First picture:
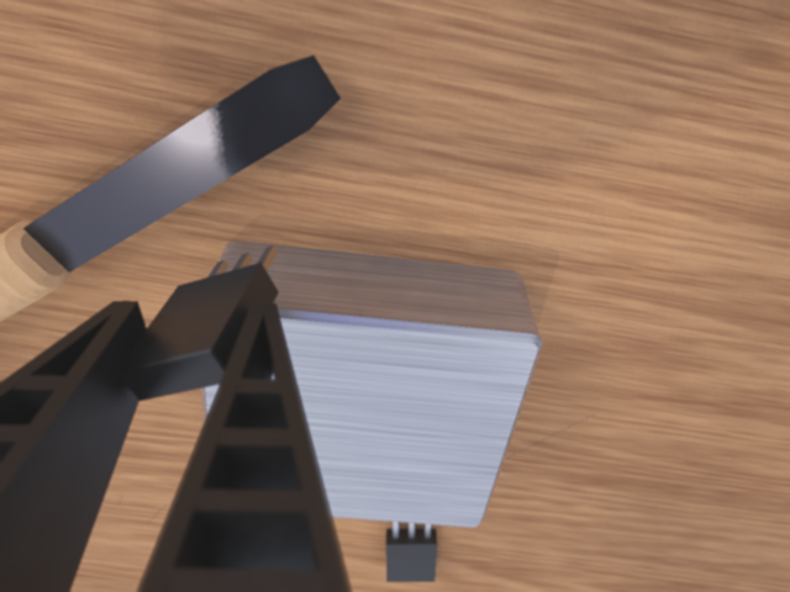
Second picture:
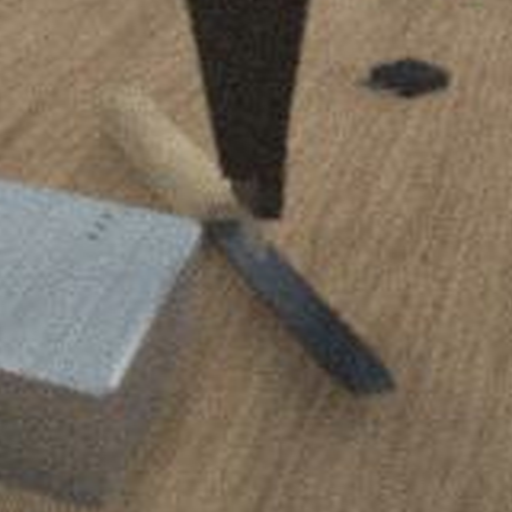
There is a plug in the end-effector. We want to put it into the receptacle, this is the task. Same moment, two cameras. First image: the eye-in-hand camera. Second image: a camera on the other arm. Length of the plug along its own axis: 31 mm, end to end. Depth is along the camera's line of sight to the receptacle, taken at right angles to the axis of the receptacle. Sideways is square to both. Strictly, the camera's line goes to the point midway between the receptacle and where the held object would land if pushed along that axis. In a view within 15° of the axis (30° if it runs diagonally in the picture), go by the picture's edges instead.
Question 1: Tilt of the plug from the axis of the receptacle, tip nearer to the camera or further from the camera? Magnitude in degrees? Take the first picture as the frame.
Nearer, 4 degrees

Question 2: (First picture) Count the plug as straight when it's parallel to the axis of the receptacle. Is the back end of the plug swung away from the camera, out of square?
Yes

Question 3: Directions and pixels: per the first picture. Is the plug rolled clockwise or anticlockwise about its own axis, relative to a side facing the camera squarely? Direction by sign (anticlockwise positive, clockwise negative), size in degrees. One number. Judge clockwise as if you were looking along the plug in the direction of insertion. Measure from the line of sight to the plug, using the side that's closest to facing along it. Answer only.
-35

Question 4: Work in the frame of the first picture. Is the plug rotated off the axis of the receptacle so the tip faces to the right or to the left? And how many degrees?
Right, 7 degrees

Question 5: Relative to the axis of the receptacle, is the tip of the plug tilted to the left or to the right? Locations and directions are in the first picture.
Right

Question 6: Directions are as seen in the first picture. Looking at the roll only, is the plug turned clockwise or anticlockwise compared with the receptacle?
Anticlockwise

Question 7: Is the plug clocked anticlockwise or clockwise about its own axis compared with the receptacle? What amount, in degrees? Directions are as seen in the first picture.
Anticlockwise, 28 degrees

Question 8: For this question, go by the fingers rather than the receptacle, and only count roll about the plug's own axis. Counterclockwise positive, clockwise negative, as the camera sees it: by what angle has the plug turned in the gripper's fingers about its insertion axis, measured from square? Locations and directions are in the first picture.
22°

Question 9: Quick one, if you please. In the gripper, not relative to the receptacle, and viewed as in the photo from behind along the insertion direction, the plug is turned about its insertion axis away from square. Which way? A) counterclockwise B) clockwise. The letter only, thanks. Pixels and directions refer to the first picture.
A

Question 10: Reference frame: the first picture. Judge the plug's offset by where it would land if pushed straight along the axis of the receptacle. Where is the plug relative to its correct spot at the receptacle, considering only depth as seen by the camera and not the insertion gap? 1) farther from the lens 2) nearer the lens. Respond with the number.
2

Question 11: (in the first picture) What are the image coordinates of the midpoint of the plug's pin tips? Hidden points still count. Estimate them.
[247, 257]

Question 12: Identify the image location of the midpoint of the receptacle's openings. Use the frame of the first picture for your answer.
[257, 388]

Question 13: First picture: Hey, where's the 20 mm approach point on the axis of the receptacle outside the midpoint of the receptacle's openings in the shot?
[237, 465]

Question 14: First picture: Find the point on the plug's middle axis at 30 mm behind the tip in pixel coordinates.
[176, 373]

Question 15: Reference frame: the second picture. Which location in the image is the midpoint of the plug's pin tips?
[252, 250]

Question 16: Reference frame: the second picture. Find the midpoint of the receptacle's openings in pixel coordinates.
[99, 224]

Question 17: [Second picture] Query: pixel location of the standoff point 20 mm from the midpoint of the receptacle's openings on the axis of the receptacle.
[103, 139]

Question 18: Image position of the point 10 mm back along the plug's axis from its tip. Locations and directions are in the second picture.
[255, 204]

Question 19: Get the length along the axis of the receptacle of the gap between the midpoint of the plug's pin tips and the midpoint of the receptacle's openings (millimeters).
1 mm

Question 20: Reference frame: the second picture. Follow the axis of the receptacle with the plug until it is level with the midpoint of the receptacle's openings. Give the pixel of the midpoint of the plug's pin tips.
[252, 254]

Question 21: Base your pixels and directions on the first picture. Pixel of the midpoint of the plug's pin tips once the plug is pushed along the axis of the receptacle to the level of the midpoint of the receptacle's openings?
[248, 254]
